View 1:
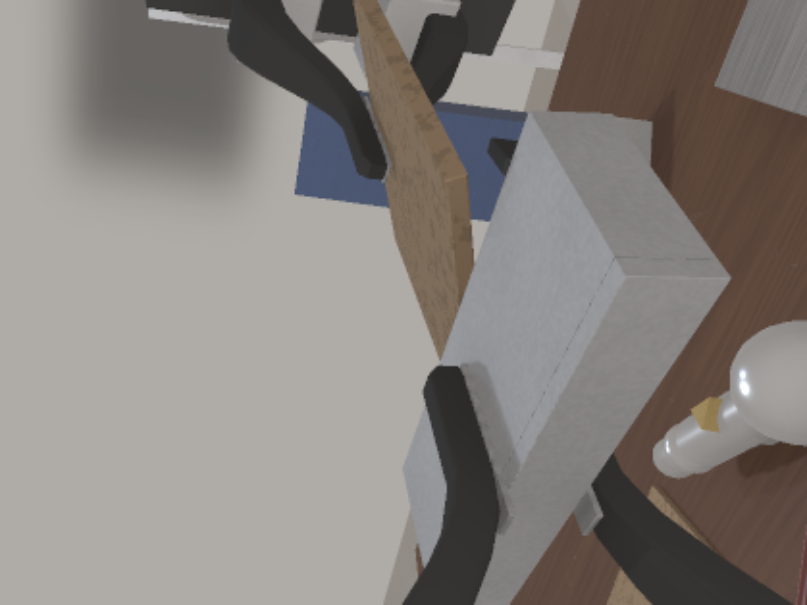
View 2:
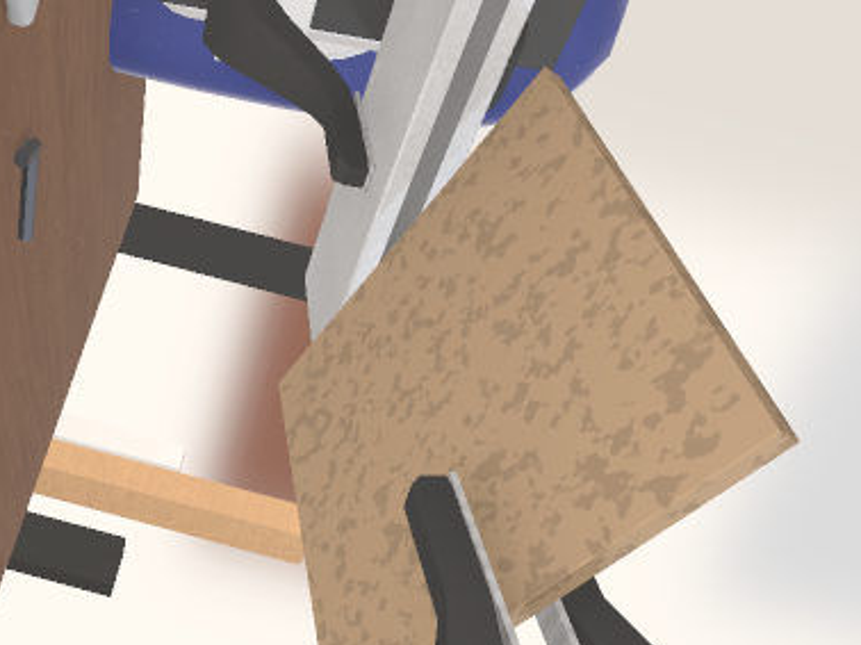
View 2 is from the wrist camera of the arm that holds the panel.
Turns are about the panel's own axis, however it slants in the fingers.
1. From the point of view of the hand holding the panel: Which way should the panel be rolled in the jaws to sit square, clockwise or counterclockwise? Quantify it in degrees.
27 deg counterclockwise
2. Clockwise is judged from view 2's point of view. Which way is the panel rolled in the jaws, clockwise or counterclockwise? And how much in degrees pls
27 deg clockwise
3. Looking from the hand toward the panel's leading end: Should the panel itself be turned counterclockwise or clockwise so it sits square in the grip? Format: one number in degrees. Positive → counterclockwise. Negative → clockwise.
27
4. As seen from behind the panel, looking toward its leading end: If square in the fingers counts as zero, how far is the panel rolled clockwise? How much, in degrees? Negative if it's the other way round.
27
